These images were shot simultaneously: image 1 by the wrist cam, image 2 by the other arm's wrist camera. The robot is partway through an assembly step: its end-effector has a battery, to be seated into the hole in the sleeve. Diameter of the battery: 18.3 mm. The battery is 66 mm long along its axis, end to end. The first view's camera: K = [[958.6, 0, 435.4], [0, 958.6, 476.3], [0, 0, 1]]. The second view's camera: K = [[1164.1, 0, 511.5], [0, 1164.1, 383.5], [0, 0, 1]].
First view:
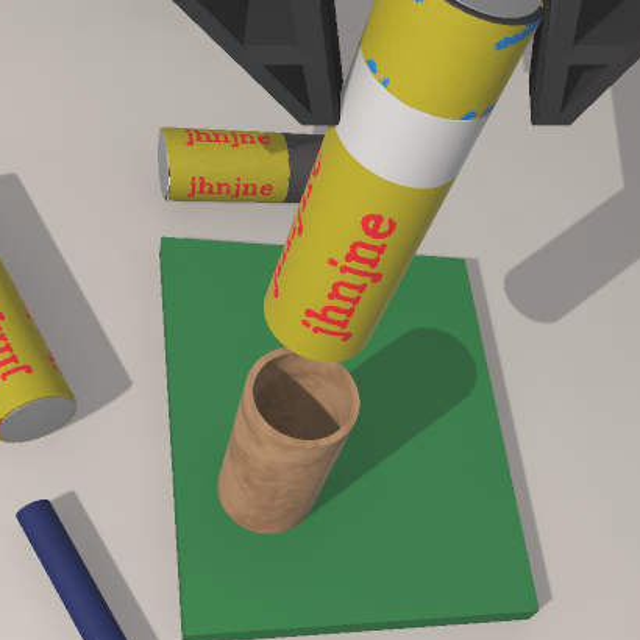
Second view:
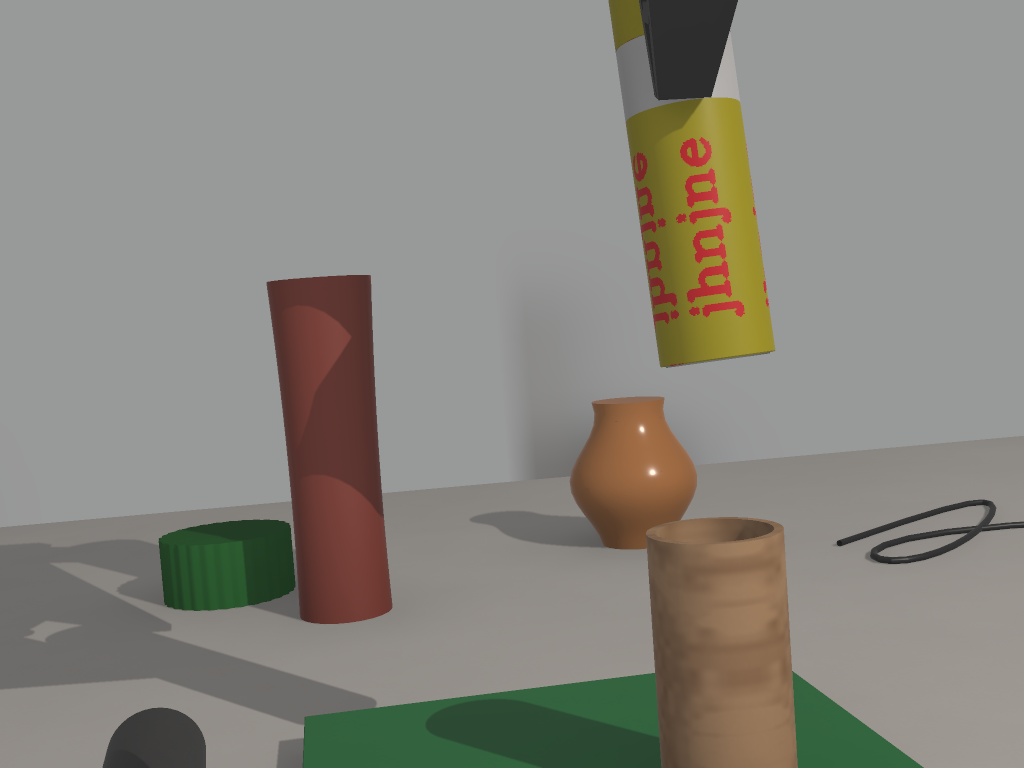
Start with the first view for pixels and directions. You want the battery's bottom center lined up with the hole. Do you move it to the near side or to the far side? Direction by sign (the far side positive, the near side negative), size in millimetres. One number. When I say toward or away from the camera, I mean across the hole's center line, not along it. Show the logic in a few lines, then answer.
The first view: bottom at [317, 318], hole at [303, 395]
The second view: bottom at [717, 360], hole at [714, 530]
Let g be the gap along the axis, d the offset away from the first view's camera, and s the offset to the right in the first view
s ≈ -2.5 mm
In the first view it looks 12.8 mm out along the axis: 0.54 g + 0.84 d + 0.01 s = 12.8
In the second view it looks 26.7 mm out along the axis: 0.98 g + 0.02 d + 0.2 s = 26.7
Solving: g = 27.8 mm, d = -2.6 mm
Answer: 2.6
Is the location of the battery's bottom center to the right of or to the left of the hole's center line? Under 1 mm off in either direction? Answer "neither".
left
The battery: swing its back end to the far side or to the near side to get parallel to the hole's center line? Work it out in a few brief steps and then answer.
Bottom at [317, 318]
50 mm back along its center line: [428, 73]
If it were straight, that would be at [403, 85]
The difference has a component of 22.2 px to the far side
At about 5.44 px/mm, that's 22.2 / 5.44 = 4.1 mm
Its back end leans asin(4.1 / 50) = 5° that way, so its bottom points to the near side
Answer: near side
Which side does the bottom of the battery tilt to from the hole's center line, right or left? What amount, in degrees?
3° left
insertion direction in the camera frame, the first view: [-0.31, 0.43, 0.85]
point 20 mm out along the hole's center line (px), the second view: [706, 408]
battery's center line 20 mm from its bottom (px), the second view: [699, 236]
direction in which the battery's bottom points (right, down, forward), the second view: [0.14, 0.99, 0.00]
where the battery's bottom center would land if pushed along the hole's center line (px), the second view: [728, 532]
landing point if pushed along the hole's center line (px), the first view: [287, 401]
